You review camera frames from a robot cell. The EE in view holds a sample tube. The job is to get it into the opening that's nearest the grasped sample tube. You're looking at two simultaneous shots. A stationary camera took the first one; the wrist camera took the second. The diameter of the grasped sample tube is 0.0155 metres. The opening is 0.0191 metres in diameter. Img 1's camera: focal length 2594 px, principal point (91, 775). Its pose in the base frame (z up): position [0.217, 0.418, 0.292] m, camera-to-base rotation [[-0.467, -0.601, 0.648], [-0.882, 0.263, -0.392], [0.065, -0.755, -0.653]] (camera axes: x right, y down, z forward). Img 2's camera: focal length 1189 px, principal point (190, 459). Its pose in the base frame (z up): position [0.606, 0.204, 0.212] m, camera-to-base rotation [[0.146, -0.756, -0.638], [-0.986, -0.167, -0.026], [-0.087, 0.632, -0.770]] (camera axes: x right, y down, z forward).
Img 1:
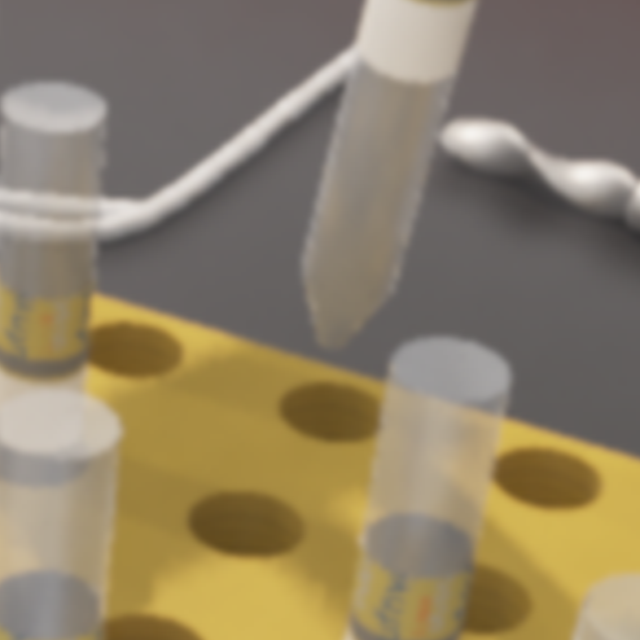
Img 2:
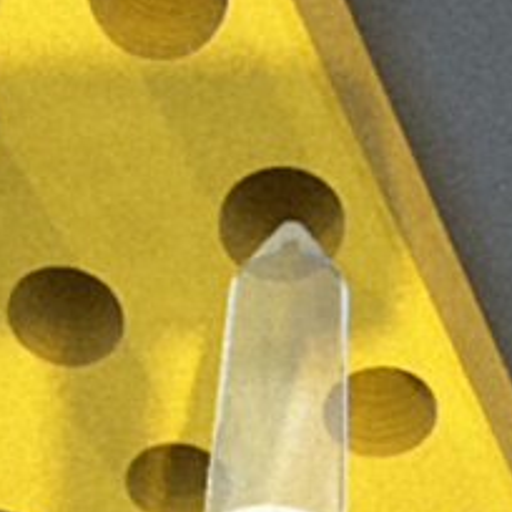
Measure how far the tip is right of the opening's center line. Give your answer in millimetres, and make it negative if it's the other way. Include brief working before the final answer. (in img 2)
Tip at (291, 233), opening at (281, 225)
Gap along the axis ≈ 10.8 mm
Pushed straight in, it lands at (293, 196)
Its miss has a component of 10.6 px right
Scale that way ≈ 6.8 px/mm
Offset = 10.6 / 6.8 = 1.6 mm
=> 1.6
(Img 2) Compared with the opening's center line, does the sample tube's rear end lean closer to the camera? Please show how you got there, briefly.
Tip at (291, 233)
30 mm back along its center line: (283, 383)
If it were straight, that would be at (286, 355)
The difference has a component of 29.4 px farther from the camera
At about 6.82 px/mm, that's 29.4 / 6.82 = 4.3 mm
Its rear end leans asin(4.3 / 30) = 8° that way, so its tip points closer to the camera
=> No
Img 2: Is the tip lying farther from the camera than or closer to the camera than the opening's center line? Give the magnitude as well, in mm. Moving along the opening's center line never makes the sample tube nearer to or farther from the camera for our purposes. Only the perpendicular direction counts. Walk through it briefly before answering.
Img 2: tip at (291, 233), opening at (281, 225)
Img 1: tip at (330, 342), opening at (333, 412)
Let g be the gap along the axis, d the offset away from img 2's camera, and s the offset to the right in img 2
s ≈ 1.6 mm
In img 2 it looks 0.9 mm out along the axis: 0.47 g + 0.88 d - 0.01 s = 0.9
In img 1 it looks 11.5 mm out along the axis: 0.85 g - 0.38 d + 0.38 s = 11.5
Solving: g = 10.7 mm, d = -4.7 mm
=> Closer, 4.7 mm
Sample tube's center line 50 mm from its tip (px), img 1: (398, 87)
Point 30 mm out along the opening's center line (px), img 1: (357, 256)
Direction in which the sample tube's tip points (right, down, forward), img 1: [-0.14, 0.66, 0.73]
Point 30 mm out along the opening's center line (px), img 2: (274, 338)
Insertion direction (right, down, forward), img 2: [0.09, -0.63, 0.77]
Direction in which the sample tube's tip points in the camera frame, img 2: [0.09, -0.74, 0.67]
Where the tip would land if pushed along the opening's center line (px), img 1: (322, 396)
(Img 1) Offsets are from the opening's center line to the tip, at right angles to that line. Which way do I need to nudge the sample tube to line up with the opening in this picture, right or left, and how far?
Right, 2.3 mm
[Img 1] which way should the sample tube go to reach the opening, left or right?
right
